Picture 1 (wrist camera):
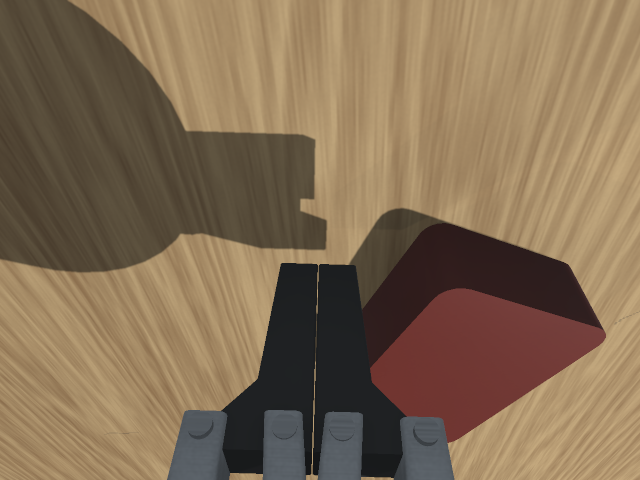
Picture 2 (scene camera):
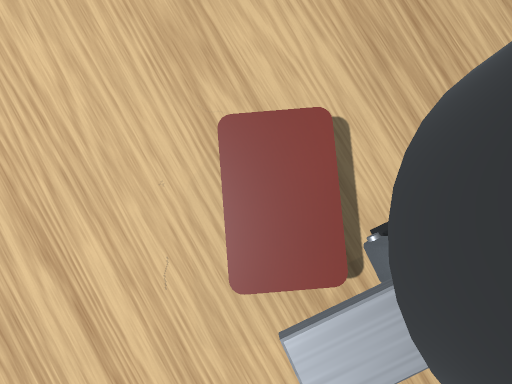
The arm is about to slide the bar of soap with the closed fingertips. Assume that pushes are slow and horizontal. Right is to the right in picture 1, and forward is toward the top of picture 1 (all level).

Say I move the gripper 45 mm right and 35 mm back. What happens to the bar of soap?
It slides, and turns clockwise by about 25° (seen from above).

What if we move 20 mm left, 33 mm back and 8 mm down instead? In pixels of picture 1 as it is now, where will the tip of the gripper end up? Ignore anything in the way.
(258, 326)
